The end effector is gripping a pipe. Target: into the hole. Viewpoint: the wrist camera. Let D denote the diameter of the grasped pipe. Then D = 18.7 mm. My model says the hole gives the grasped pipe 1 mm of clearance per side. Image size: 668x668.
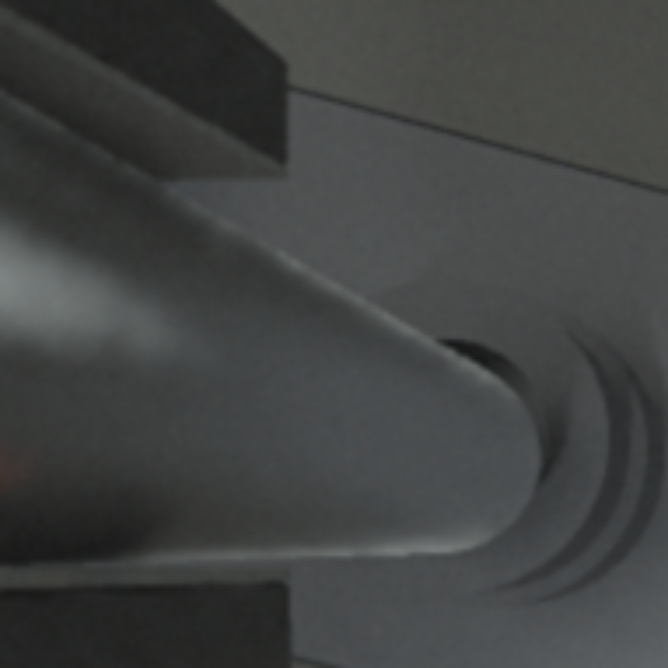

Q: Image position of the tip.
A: (440, 455)

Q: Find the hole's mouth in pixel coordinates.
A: (447, 436)

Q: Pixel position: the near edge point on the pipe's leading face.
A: (536, 483)

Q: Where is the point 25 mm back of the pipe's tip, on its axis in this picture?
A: (354, 434)

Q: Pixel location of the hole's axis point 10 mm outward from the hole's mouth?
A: (416, 426)

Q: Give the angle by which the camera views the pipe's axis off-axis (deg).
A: 15

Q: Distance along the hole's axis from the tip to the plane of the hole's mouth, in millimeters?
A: 11.5 mm

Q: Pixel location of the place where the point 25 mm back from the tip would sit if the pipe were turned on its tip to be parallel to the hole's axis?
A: (337, 428)

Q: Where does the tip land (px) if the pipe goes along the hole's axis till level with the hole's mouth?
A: (474, 464)

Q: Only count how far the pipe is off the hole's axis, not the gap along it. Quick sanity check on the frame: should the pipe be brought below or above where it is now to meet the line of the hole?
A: Above

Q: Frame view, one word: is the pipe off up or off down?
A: down

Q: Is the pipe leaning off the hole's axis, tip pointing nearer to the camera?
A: no

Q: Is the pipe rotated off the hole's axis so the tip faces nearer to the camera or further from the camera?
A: further

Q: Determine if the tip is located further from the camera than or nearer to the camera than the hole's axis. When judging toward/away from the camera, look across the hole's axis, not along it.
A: nearer
